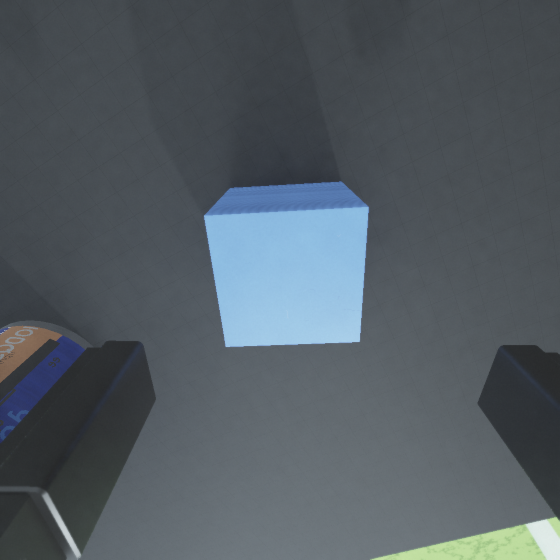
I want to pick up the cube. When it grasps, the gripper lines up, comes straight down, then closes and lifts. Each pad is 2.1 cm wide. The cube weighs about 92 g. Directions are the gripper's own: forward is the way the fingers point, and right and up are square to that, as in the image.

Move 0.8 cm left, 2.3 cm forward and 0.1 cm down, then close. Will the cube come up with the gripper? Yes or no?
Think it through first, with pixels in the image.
Open fingertips: (155, 330) and (427, 333)
Their height above the table: 4.1 cm
Way in: clear.
The fingers overlap it by 0.6 cm from their tips.
Width at the pads: 4.7 cm
Once gripped, the pads press on it head-on.
Weight: about 92 g
Center of mass: (288, 257), 1.9 cm horizontally from the middle of where it's gripped
The pads can hold that.
Answer: Yes
